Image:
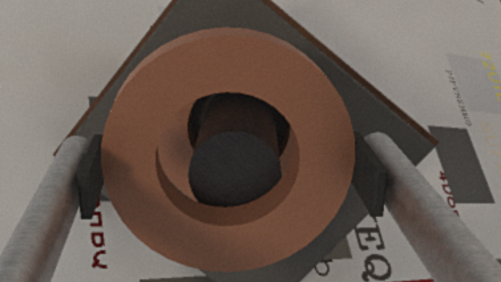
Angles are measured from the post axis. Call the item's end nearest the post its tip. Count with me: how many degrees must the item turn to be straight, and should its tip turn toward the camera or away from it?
3 degrees, away from the camera.
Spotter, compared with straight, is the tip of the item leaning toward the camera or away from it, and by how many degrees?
Toward the camera, 3°
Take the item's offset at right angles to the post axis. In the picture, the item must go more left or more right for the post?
More right
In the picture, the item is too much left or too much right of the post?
Too much left
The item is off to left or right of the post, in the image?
Left
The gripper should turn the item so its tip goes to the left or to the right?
So the tip goes to the right.
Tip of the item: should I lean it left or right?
Right.
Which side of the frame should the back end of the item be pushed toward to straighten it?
Left
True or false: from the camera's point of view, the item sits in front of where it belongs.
True
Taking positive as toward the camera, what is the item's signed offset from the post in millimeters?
+7.8 mm
